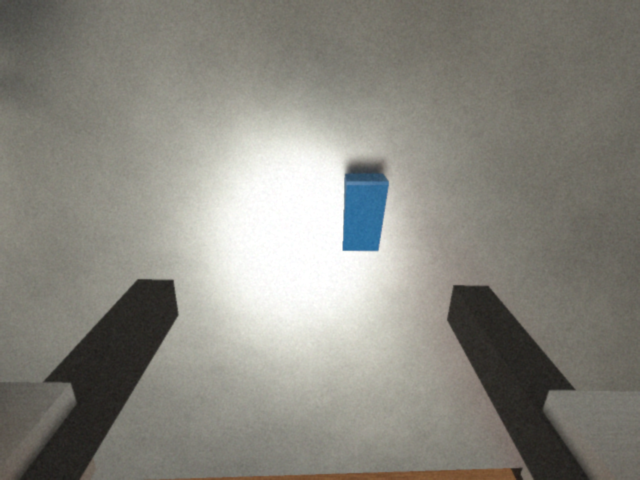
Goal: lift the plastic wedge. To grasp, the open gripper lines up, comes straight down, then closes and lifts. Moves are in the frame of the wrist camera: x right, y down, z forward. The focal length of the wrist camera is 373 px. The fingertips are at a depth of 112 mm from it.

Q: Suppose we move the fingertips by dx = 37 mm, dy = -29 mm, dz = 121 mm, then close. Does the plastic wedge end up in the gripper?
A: Yes.

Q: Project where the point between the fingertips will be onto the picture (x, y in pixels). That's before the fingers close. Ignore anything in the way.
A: (376, 222)

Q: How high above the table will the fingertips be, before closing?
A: 6 mm
